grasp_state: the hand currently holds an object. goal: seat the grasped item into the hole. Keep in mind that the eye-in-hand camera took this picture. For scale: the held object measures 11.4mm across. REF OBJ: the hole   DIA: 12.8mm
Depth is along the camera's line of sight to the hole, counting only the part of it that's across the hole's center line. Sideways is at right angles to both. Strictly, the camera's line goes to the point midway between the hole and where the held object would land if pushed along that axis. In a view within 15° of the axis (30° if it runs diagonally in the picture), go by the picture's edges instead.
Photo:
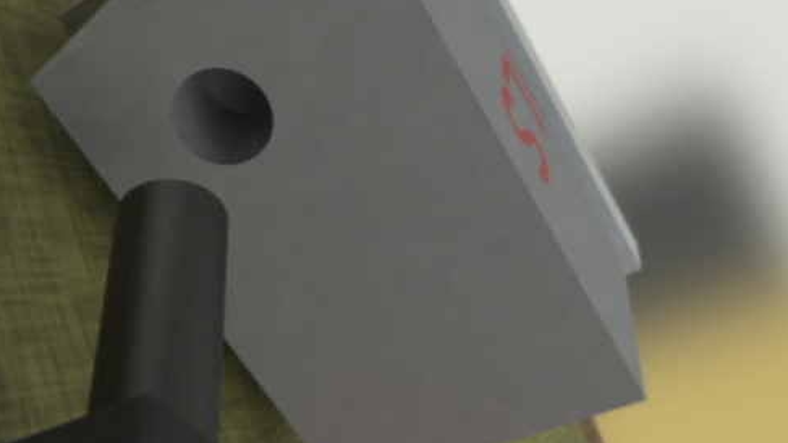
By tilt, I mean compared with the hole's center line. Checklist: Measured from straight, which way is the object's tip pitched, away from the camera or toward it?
The tip is pitched 9° toward the camera.

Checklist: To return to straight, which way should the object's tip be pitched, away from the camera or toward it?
The tip should be pitched 9° away from the camera.

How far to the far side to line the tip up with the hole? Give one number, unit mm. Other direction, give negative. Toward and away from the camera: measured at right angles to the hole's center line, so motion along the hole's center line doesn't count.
1

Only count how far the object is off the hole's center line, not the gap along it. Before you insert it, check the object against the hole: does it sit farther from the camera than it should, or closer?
Closer

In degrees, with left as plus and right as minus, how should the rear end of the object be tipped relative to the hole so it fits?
+16°

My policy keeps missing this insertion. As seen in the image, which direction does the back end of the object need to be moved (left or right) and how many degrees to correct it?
Left, 16 degrees
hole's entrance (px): [221, 118]
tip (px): [172, 220]
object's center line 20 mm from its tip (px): [156, 384]
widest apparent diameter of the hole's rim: 105 px
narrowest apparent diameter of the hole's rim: 93 px
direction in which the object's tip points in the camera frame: [0.05, -0.77, 0.63]
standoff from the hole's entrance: 26 mm
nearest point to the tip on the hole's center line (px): [163, 225]
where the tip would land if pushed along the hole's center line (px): [229, 113]
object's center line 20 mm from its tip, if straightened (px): [109, 339]
